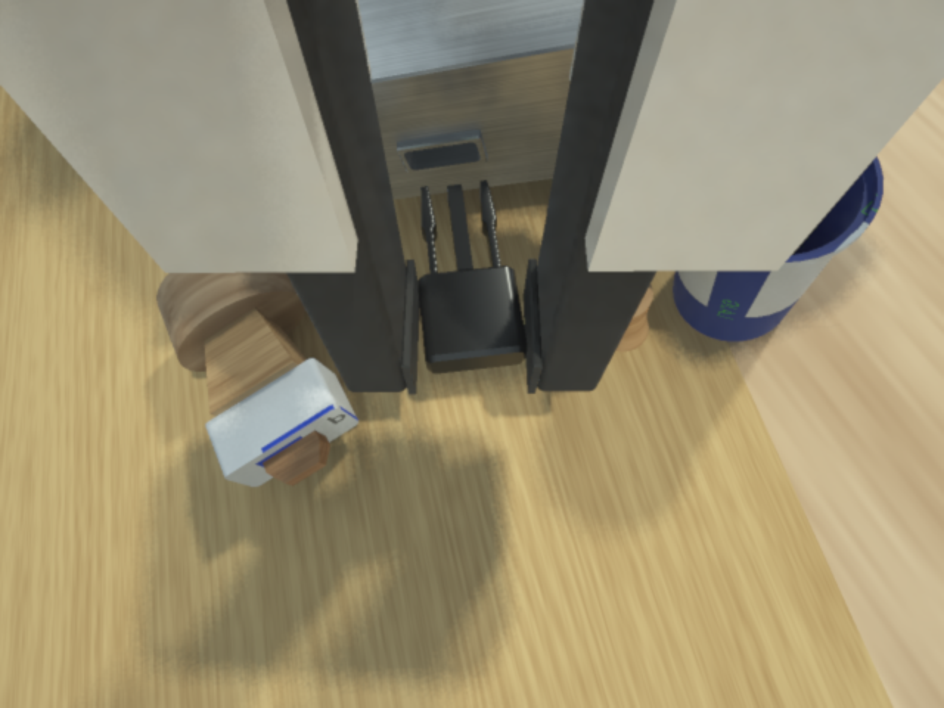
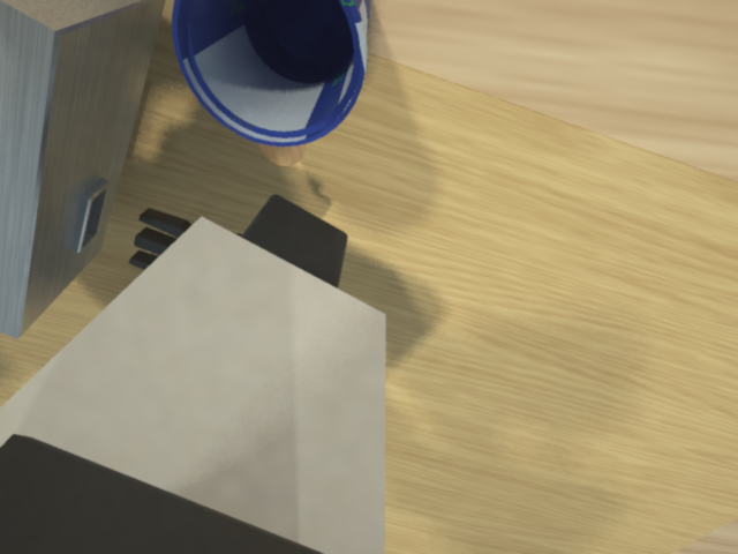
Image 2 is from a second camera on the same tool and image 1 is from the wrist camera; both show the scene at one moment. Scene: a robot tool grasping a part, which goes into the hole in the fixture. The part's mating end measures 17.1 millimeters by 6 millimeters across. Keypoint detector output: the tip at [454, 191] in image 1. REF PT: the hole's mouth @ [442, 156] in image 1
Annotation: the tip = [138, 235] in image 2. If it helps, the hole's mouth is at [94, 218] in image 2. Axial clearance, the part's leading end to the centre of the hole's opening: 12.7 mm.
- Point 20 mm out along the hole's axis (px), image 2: [165, 251]
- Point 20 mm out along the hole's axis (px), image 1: [441, 226]
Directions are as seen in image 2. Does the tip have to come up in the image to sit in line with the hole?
No
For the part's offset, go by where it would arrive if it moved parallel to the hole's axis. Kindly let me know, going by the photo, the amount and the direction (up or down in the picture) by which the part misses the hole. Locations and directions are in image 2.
Up, 0.9 mm
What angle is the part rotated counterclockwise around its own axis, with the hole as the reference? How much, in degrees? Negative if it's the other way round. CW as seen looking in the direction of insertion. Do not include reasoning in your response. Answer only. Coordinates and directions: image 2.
-12
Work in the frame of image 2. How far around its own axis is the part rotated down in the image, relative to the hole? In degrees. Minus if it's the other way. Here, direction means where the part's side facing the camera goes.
-12
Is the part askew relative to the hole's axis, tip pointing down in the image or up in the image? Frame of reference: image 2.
Down
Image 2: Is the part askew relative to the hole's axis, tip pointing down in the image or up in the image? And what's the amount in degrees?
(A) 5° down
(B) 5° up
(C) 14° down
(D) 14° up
A
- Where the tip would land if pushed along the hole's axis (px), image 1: [454, 147]
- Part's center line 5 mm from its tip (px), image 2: [157, 242]
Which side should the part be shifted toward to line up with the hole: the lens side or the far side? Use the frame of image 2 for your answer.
the far side
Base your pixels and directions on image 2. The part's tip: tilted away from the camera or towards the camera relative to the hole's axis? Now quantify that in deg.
Away, 5°
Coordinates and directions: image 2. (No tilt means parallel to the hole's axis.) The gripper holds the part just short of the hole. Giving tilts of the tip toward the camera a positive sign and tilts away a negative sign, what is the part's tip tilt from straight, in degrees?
-5°
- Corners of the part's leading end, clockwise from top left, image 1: [420, 186], [487, 179], [486, 196], [422, 202]
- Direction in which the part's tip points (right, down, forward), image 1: [-0.12, -0.92, 0.38]
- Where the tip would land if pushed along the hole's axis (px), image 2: [91, 213]
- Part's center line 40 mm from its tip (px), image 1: [475, 348]
